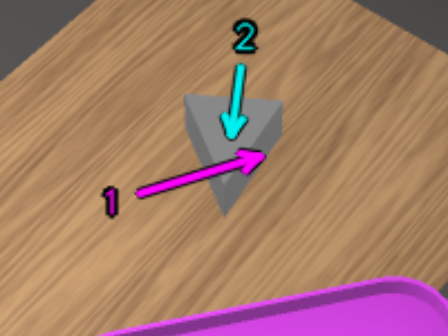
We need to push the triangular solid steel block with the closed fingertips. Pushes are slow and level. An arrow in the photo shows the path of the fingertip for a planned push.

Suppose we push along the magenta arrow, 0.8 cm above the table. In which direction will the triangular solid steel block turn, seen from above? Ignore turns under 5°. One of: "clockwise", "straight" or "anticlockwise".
anticlockwise
